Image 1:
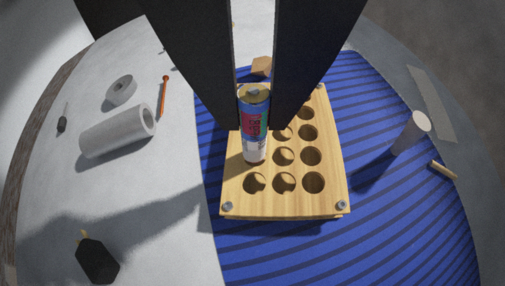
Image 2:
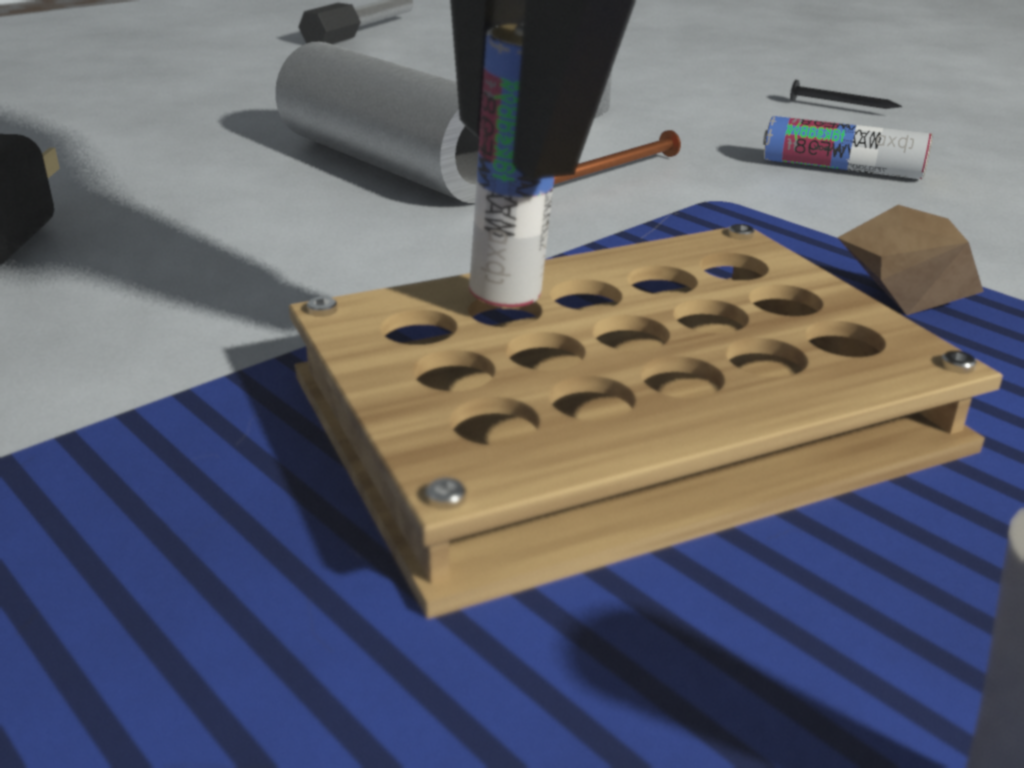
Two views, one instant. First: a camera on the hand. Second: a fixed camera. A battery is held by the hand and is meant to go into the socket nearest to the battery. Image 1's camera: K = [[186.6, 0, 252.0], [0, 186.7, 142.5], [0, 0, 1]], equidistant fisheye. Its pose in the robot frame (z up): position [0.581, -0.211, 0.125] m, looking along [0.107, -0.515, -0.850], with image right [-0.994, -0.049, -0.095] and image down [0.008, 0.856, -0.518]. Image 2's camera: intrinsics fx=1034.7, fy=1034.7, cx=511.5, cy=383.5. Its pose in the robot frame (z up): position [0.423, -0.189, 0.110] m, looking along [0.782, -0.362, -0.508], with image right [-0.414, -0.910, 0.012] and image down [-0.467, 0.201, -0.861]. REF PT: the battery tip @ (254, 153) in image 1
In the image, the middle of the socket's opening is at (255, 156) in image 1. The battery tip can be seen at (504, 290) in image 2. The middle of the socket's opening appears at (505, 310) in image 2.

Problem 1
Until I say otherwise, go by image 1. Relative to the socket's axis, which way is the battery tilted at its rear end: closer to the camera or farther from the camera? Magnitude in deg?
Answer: 1° farther
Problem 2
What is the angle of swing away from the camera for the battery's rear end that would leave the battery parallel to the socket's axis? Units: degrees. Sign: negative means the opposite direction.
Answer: -1
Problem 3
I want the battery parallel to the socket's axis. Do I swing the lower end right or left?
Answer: Right
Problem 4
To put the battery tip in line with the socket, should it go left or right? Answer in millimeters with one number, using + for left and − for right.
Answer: -0.3
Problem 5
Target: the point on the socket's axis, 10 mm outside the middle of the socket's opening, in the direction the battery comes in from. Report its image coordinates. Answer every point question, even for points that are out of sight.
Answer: (253, 148)
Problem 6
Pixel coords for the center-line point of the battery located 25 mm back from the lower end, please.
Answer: (253, 128)
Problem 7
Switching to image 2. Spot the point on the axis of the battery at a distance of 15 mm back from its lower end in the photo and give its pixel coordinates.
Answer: (511, 221)
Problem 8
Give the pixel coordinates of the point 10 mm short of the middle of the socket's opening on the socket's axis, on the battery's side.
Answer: (505, 264)
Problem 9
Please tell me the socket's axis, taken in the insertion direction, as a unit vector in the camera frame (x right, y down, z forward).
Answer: [-0.01, 0.86, 0.51]
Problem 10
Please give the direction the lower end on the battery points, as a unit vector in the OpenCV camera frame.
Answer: [-0.09, 0.83, 0.56]
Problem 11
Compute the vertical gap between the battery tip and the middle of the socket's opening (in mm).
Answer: 4.2
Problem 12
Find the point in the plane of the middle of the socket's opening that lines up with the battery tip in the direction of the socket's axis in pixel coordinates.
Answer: (504, 309)
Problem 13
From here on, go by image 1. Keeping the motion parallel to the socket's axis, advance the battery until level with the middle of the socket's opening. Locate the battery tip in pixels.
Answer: (254, 156)
